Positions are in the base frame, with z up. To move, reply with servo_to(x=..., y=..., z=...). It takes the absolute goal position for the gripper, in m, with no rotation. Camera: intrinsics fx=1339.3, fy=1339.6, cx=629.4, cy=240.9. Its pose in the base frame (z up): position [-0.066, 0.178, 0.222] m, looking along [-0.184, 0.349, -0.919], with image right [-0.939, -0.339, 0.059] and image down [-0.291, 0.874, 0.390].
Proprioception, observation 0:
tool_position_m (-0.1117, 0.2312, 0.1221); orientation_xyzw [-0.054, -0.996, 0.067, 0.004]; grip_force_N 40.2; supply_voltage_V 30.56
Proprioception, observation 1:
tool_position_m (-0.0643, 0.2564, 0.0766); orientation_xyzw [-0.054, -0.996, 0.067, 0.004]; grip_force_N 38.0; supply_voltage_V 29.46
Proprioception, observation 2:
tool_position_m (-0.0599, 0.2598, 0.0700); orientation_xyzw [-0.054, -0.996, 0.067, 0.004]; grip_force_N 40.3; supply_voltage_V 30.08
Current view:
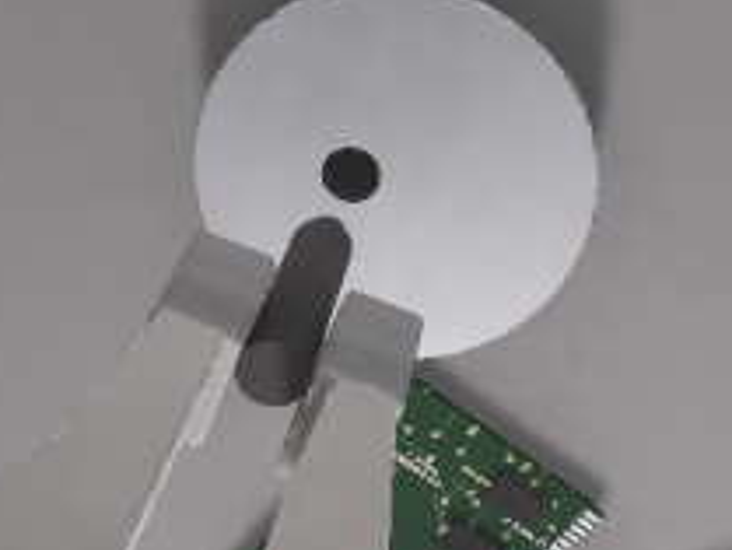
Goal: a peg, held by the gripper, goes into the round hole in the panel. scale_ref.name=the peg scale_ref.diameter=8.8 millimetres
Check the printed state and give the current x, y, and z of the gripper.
(-0.0599, 0.2598, 0.0700)
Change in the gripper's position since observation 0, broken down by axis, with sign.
(0.0518, 0.0286, -0.0521)
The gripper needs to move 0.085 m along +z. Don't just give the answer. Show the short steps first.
Now at (-0.0599, 0.2598, 0.0700)
Move by (0.0000, 0.0000, 0.0850)
x: -0.0599 + 0.0000 = -0.0599
y: 0.2598 + 0.0000 = 0.2598
z: 0.0700 + 0.0850 = 0.1550
Answer: servo_to(x=-0.0599, y=0.2598, z=0.1550)
